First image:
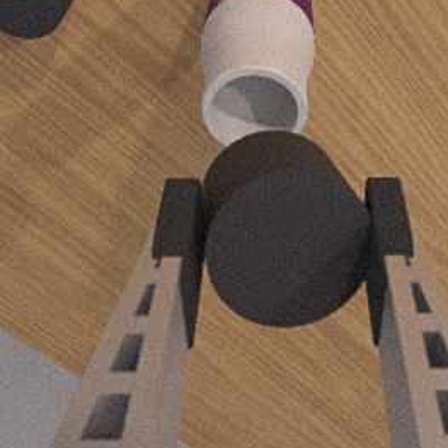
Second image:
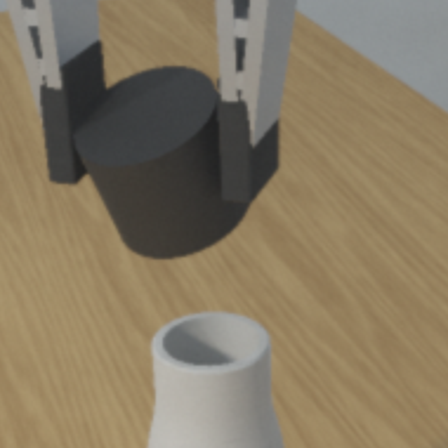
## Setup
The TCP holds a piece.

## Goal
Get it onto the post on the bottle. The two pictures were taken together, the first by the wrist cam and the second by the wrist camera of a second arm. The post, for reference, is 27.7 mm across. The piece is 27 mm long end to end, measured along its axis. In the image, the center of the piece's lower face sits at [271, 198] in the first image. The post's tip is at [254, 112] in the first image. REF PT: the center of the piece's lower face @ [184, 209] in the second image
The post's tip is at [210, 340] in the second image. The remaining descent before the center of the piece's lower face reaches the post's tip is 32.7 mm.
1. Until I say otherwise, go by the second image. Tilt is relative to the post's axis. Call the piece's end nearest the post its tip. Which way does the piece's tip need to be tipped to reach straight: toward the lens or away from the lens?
Toward the lens, by 16°.
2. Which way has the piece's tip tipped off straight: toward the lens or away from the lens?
Away from the lens, by 16°.
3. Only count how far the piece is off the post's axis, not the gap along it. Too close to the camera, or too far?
Too far.
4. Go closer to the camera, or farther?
Closer.
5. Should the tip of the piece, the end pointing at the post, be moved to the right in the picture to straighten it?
No
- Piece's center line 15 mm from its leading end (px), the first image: [281, 225]
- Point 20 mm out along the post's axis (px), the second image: [207, 263]
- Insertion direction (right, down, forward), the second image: [0.06, 0.85, 0.52]
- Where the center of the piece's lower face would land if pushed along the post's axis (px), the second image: [191, 336]
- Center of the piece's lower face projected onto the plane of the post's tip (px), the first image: [273, 113]
